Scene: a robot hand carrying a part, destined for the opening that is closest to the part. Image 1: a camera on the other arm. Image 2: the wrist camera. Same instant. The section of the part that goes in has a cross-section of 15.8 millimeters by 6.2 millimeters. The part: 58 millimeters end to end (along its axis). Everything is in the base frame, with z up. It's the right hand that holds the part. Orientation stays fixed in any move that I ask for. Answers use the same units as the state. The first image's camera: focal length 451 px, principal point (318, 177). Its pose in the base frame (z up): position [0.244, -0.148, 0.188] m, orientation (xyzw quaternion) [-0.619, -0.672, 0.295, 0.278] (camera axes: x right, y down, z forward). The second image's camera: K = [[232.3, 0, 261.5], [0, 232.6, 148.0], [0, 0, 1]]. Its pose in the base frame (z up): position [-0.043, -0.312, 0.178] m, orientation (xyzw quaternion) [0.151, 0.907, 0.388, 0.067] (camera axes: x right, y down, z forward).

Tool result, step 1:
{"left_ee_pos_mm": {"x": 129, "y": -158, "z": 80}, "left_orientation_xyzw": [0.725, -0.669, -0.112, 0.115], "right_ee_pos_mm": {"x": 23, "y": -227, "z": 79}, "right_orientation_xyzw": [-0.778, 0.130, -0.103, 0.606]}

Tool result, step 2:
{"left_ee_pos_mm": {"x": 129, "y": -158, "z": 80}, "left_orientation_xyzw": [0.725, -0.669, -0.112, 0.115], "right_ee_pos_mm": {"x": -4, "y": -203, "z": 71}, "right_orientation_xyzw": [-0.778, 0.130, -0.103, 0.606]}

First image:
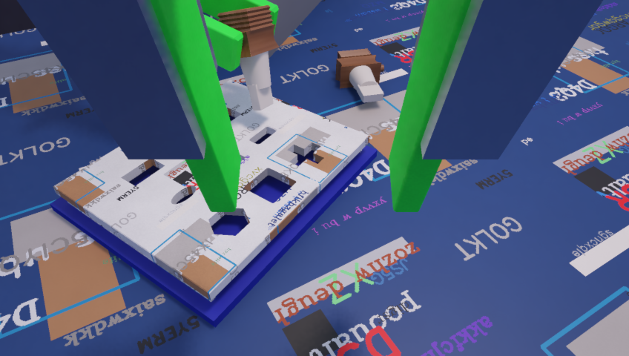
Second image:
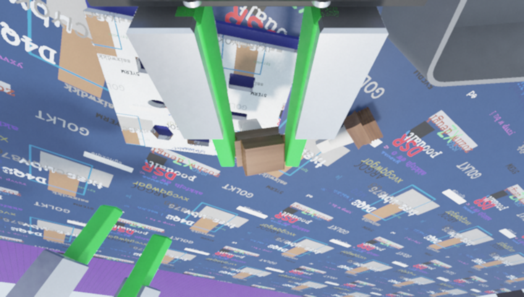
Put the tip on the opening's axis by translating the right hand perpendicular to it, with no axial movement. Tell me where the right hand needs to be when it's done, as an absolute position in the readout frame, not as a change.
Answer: {"x": 7, "y": -203, "z": 71}
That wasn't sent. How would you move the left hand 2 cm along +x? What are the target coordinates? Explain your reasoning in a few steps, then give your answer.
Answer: Now at {"x": 129, "y": -158, "z": 80}
Move by {"x": 20, "y": 0, "z": 0}
x: 129 + 20 = 149
y: -158 + 0 = -158
z: 80 + 0 = 80
=> {"x": 149, "y": -158, "z": 80}
